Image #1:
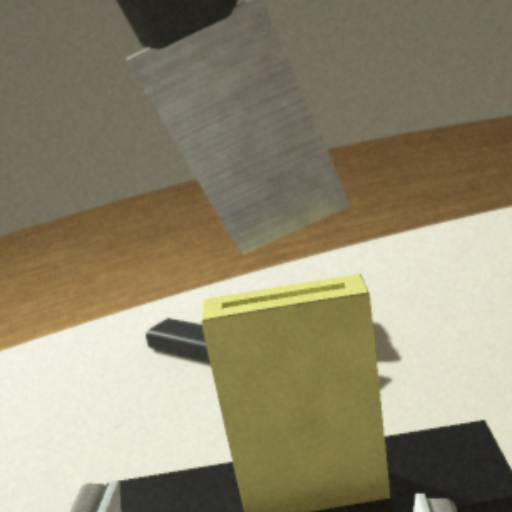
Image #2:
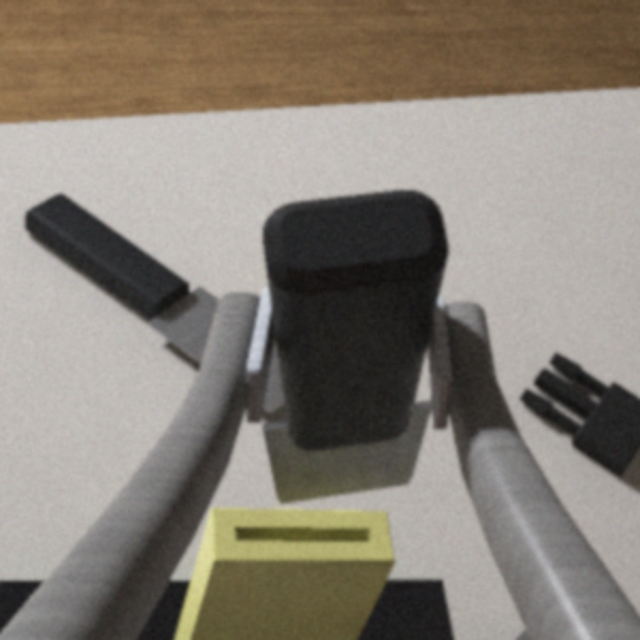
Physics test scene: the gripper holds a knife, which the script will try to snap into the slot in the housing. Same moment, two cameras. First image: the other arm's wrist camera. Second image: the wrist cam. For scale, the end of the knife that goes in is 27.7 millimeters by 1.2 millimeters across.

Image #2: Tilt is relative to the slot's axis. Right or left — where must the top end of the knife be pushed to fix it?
It must be pushed to the right.
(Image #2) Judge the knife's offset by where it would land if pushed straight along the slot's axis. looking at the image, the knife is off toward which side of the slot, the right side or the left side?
the right side
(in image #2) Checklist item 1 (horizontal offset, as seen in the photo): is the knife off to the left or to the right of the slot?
Right
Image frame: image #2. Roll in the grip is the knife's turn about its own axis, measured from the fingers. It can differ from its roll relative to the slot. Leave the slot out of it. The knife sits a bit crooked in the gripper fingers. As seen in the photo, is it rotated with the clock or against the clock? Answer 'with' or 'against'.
against
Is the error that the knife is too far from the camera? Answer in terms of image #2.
Yes
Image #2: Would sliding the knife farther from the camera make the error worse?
Yes
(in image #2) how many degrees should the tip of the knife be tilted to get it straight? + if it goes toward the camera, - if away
+25°
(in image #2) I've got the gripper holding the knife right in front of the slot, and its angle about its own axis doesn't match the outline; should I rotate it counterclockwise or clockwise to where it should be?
Rotate it 4° clockwise.
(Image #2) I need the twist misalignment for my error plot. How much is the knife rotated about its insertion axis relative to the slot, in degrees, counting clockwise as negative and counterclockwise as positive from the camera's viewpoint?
4°
